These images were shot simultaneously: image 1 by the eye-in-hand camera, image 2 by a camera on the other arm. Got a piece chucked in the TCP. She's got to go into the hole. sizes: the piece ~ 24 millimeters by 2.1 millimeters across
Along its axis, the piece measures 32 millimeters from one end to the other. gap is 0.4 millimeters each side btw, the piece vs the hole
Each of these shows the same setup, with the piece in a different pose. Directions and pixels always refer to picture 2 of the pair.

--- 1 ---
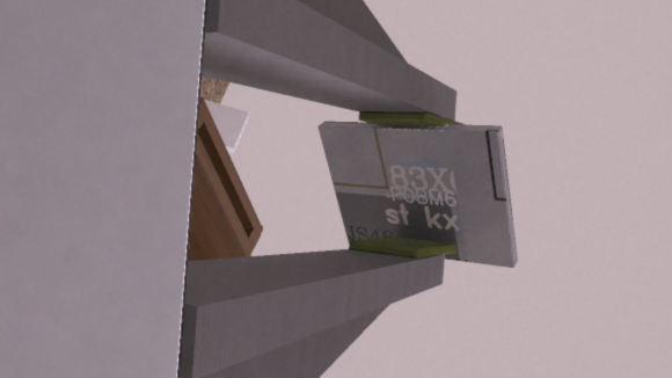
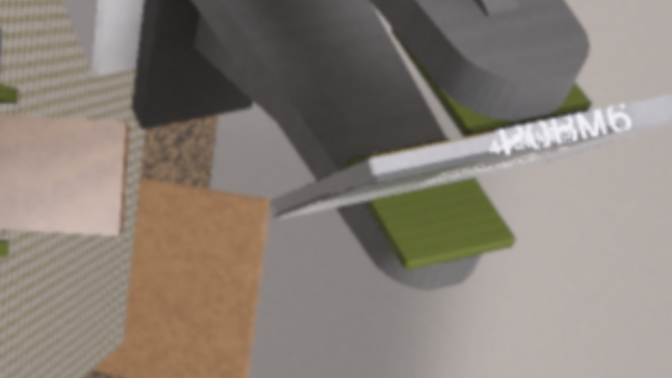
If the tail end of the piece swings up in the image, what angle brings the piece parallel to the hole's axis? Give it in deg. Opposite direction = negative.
-14.6
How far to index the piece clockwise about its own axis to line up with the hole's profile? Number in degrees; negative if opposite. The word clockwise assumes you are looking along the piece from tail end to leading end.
-10.2
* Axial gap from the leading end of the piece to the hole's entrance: 20 mm

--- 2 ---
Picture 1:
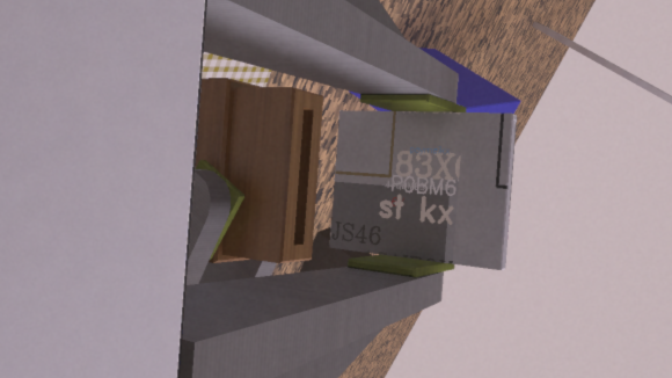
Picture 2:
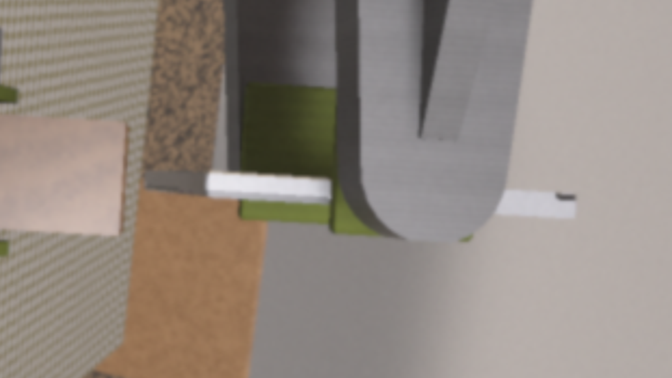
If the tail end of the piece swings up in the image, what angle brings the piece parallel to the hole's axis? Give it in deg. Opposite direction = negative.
0.0
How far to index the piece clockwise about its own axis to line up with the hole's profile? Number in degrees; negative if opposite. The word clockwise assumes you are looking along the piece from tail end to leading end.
0.0
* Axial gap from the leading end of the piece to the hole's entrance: 7 mm

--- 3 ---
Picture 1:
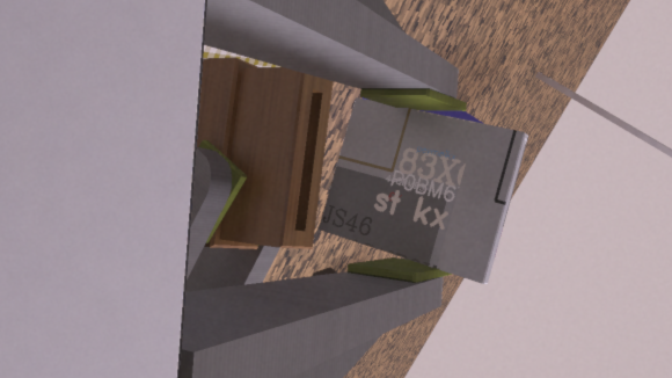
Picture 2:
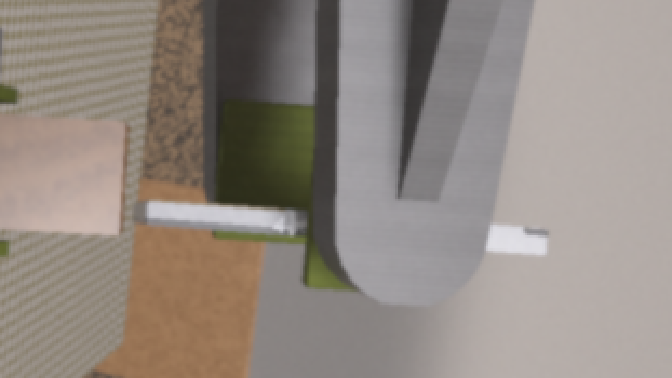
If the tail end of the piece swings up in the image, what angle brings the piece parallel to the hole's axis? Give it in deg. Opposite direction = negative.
0.8
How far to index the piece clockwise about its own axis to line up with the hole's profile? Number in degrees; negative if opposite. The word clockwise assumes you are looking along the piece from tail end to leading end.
-1.9
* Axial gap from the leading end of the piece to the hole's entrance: 4 mm

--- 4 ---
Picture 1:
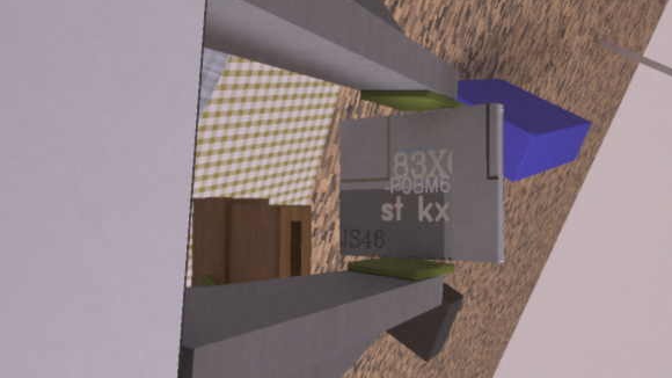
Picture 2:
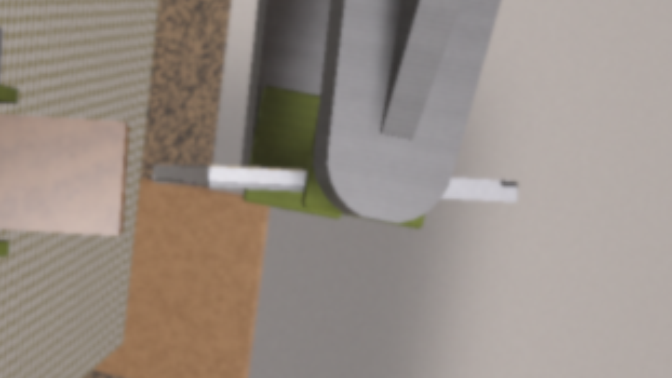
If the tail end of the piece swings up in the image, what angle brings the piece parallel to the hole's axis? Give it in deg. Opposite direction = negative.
-0.6
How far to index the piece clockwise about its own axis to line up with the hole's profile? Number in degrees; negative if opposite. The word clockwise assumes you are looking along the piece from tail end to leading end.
0.0
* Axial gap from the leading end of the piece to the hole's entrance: 12 mm

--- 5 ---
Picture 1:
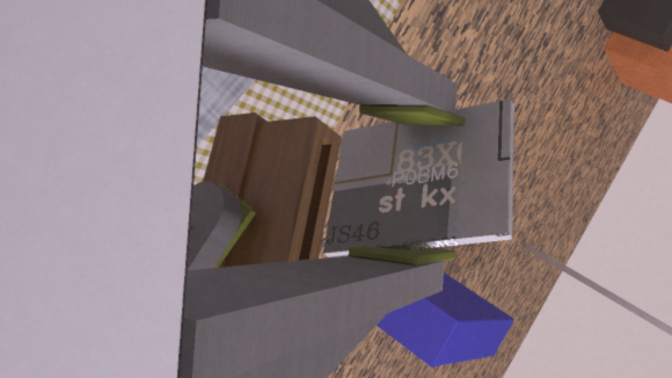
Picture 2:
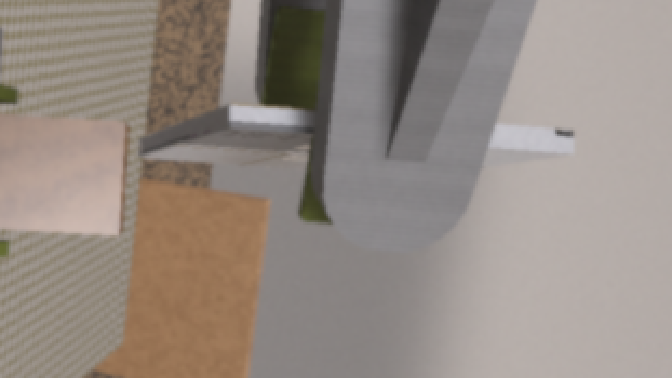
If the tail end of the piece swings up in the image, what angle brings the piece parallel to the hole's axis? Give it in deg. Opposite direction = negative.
0.5
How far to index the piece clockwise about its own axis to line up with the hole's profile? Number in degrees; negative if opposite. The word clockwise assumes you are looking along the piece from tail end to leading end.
-6.0
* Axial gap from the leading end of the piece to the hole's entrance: 8 mm
